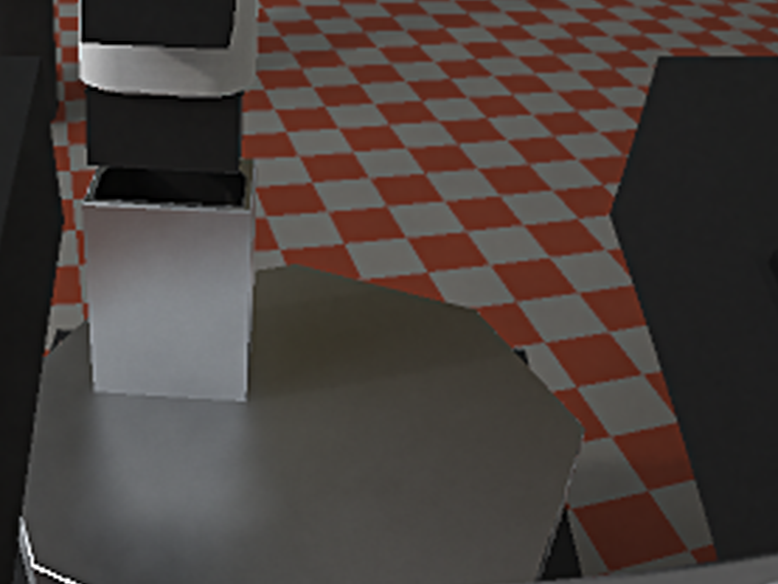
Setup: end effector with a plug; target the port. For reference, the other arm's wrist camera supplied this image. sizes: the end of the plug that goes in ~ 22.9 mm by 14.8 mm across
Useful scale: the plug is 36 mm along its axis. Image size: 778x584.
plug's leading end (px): (168, 150)
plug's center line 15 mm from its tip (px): (168, 59)
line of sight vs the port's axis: 62°
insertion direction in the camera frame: [-0.01, 0.93, 0.37]
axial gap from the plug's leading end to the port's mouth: 0.0060 m
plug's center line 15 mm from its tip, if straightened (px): (167, 61)
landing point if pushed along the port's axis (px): (168, 184)

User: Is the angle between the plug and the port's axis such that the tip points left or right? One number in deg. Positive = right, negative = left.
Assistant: -1

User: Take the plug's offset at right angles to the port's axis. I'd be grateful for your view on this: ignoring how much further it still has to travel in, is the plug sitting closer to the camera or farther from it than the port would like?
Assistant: closer

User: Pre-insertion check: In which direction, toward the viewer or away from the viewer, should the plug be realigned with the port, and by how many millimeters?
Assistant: Away from the viewer, 1.8 mm

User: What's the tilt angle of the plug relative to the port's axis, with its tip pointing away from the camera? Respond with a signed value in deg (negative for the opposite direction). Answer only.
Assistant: -3
